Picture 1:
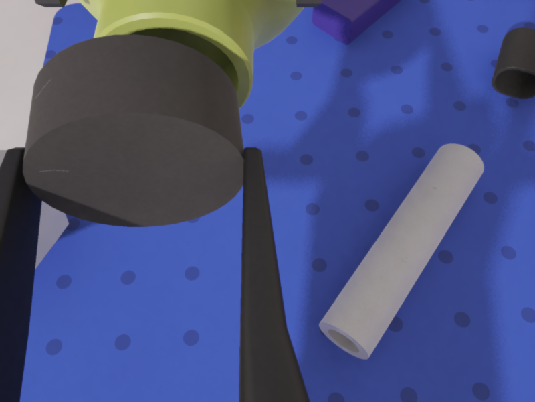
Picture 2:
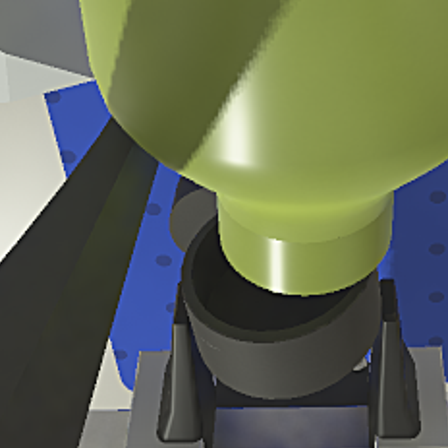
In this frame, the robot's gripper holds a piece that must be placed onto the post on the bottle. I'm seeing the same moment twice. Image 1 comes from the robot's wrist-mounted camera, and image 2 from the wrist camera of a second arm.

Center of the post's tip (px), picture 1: (172, 80)
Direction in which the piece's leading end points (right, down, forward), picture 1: [-0.12, -0.87, 0.47]
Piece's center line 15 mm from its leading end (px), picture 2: (288, 310)
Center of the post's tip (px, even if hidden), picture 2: (306, 229)
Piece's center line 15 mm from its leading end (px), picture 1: (140, 176)
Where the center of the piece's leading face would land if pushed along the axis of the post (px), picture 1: (145, 80)
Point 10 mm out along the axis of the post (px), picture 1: (167, 120)

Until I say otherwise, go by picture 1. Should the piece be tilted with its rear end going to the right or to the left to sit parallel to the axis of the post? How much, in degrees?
Left, 7°
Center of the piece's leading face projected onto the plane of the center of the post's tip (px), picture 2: (276, 229)
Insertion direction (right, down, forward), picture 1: [0.00, -0.88, 0.48]
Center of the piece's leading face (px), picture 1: (140, 109)

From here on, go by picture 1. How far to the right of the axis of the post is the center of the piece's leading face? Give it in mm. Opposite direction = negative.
-5.2

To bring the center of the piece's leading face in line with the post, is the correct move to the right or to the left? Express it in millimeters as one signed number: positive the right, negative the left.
5.2
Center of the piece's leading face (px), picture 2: (277, 257)
